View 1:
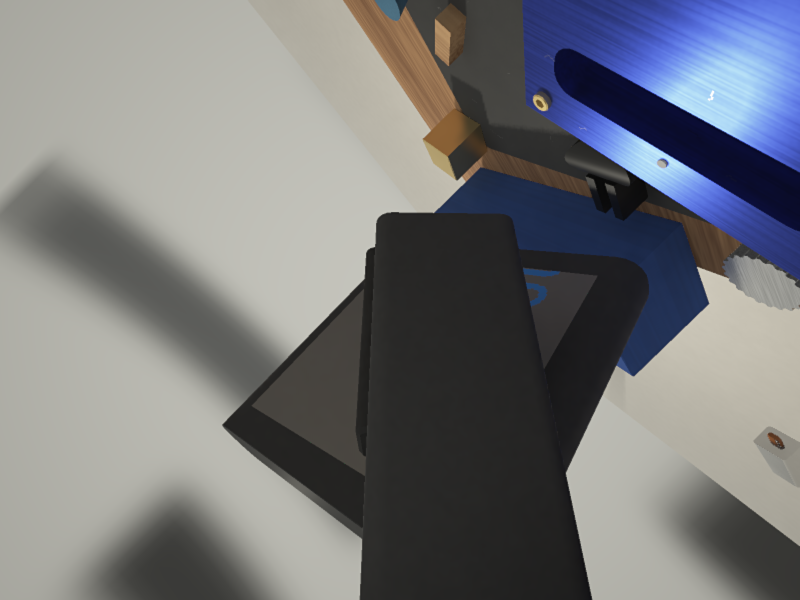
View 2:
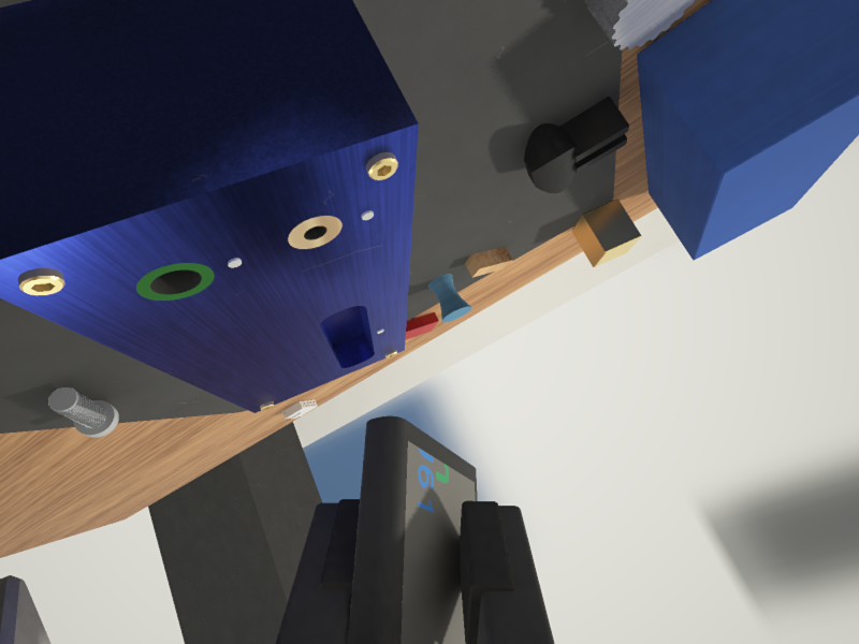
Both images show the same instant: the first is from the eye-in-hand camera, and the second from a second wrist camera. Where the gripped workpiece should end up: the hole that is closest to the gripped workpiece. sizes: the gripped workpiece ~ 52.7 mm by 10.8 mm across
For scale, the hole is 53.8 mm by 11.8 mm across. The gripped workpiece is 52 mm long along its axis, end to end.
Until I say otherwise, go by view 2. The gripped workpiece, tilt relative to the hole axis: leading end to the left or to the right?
Right
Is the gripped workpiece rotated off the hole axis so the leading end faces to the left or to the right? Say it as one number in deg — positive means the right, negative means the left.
+24
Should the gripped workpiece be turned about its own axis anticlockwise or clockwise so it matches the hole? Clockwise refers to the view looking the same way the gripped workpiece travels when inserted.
Clockwise
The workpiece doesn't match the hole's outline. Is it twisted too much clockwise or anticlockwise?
anticlockwise
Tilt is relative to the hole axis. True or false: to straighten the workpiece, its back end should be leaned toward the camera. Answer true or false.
false
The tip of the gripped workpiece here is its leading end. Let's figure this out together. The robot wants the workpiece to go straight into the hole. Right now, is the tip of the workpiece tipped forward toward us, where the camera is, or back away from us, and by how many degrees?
Back away from us, 18 degrees.
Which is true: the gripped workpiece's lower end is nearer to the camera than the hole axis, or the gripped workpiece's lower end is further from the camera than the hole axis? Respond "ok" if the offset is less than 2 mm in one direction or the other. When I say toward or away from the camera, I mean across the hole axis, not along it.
Further
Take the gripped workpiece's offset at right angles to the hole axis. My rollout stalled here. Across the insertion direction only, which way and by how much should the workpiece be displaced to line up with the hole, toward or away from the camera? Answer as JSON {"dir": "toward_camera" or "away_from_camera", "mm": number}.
{"dir": "toward_camera", "mm": 7.7}
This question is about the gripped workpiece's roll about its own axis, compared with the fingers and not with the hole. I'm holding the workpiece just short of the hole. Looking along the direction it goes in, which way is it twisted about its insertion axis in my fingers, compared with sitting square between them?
Counterclockwise
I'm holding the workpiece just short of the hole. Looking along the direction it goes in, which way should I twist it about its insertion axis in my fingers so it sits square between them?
Clockwise
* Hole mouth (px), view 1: [676, 134]
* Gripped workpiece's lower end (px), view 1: [500, 268]
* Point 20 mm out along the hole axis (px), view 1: [592, 216]
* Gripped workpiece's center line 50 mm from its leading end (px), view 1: [333, 490]
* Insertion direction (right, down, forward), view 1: [0.72, -0.70, -0.01]
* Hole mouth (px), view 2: [351, 342]
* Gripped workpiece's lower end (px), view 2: [427, 448]
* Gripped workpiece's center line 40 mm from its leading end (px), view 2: [425, 614]
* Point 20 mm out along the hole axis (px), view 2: [379, 406]
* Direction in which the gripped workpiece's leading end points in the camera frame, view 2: [0.01, -0.84, 0.55]
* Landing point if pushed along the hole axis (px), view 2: [379, 338]
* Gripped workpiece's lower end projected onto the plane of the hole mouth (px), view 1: [630, 141]
